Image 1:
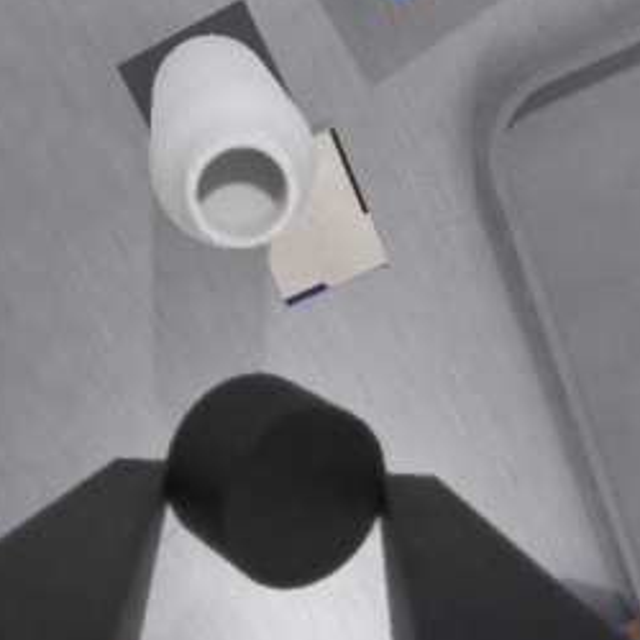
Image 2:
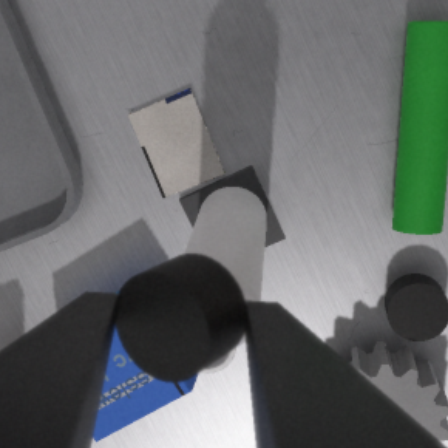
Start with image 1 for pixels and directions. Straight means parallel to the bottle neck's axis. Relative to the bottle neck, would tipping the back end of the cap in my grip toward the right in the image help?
No
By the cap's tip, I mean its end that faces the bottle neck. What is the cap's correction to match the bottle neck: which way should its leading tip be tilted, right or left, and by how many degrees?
Right, 27 degrees
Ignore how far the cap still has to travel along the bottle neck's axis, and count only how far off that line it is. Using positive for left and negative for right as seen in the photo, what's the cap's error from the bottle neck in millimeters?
+1.7 mm
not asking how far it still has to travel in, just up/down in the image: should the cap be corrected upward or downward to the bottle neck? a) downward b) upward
b
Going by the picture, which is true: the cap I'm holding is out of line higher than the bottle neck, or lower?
lower
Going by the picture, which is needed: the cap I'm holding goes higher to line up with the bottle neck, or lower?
higher
